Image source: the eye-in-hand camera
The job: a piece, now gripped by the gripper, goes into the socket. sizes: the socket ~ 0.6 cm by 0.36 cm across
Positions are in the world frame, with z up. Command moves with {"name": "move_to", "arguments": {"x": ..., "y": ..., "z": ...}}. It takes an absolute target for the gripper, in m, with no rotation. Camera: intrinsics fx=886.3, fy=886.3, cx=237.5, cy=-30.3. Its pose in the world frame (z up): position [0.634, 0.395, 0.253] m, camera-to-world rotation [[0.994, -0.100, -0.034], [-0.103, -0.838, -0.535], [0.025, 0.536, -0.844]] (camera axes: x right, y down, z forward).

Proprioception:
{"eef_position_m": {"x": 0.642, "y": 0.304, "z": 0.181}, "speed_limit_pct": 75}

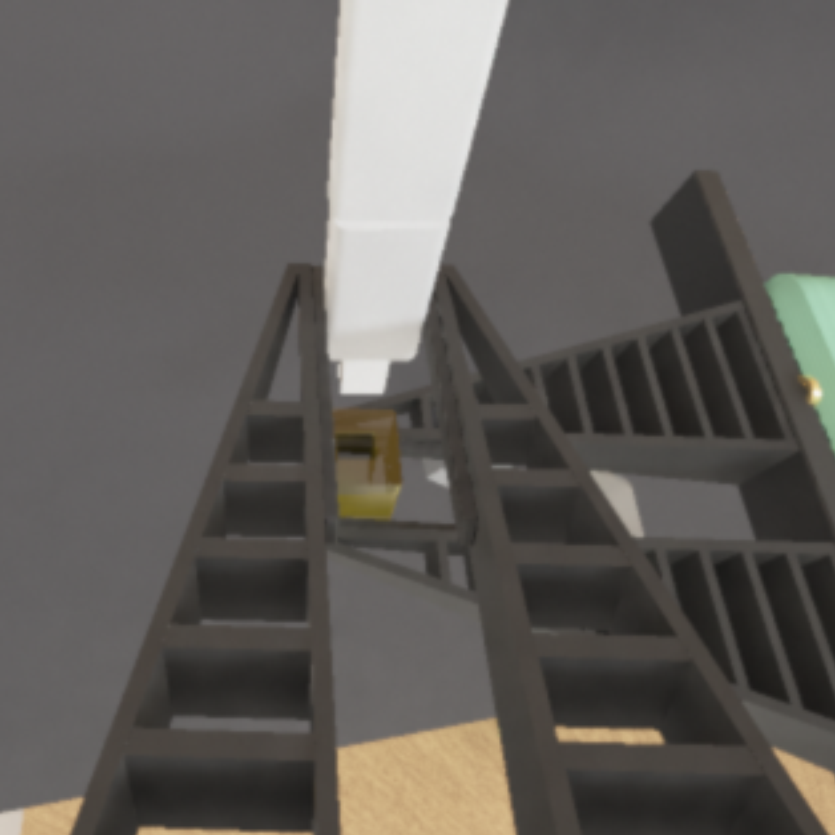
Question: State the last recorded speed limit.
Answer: 75%
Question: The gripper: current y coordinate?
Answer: 0.304 m
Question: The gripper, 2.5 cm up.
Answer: {"name": "move_to", "arguments": {"x": 0.642, "y": 0.304, "z": 0.206}}
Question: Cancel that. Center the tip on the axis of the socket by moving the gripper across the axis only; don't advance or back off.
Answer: {"name": "move_to", "arguments": {"x": 0.643, "y": 0.304, "z": 0.182}}
